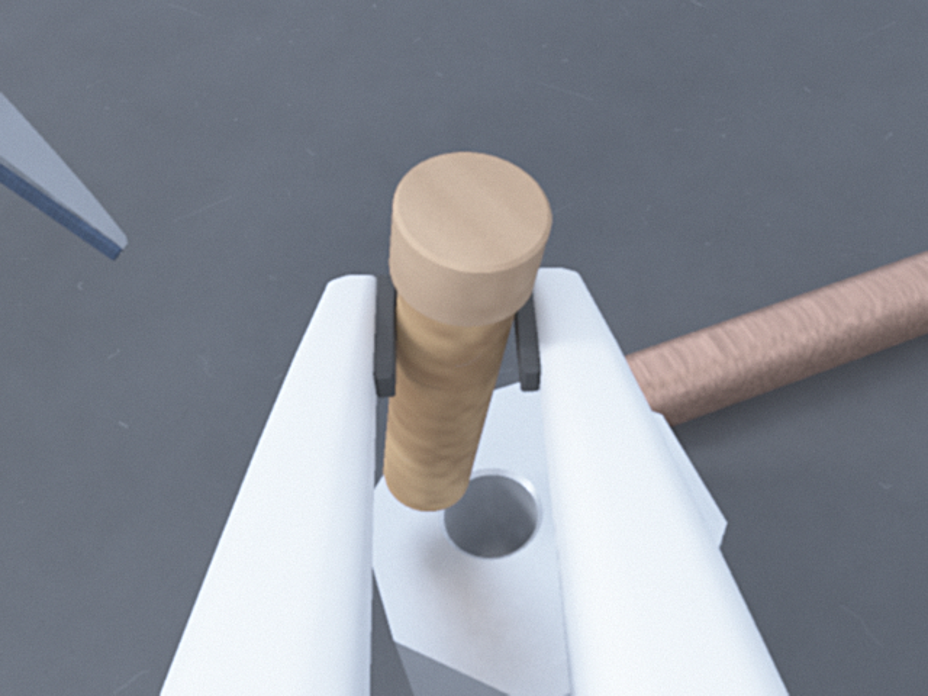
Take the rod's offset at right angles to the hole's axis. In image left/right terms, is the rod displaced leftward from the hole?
Yes

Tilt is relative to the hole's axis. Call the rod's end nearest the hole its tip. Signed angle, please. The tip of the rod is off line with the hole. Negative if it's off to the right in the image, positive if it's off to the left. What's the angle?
10°

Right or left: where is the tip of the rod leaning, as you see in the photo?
left

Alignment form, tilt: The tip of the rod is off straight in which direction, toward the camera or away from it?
The tip is off straight by 9° away from the camera.

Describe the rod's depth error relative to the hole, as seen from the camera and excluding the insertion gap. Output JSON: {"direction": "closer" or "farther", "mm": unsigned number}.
{"direction": "farther", "mm": 2.1}

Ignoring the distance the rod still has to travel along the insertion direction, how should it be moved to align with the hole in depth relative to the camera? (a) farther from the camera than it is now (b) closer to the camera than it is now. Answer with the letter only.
b

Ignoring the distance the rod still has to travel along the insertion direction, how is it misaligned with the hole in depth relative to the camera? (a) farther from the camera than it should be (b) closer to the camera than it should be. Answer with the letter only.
a
